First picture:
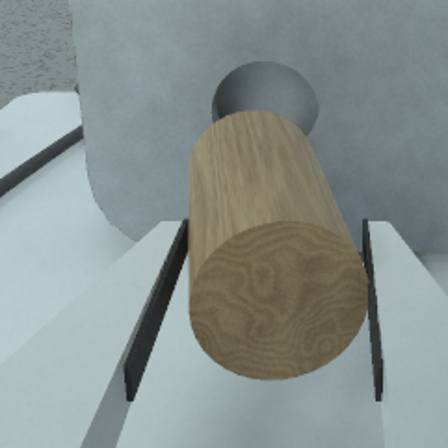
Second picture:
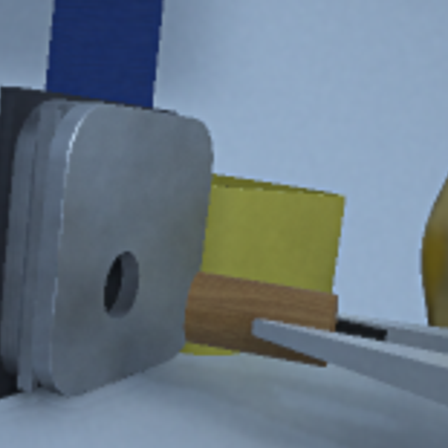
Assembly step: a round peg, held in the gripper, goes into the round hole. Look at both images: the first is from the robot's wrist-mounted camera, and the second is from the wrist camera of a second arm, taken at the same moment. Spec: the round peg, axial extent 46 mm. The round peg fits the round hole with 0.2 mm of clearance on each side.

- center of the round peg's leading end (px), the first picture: (252, 170)
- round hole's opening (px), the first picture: (265, 113)
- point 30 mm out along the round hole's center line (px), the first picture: (252, 163)
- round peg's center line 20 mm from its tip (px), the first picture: (262, 216)
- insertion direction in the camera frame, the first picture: [-0.01, -0.31, 0.95]
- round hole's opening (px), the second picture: (122, 286)
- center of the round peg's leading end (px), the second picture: (194, 307)
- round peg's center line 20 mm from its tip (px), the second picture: (252, 317)
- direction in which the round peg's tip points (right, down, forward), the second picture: [-0.93, -0.19, 0.32]
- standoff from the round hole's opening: 28.3 mm
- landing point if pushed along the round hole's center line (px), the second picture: (121, 291)
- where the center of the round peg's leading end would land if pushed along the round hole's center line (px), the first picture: (265, 121)
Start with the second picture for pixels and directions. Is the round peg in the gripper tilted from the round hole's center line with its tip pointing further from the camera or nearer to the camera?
nearer
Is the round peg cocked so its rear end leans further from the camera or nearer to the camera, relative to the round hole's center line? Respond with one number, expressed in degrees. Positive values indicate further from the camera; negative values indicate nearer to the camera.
+10
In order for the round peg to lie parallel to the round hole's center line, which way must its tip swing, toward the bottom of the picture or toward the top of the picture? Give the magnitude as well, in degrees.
2 deg up
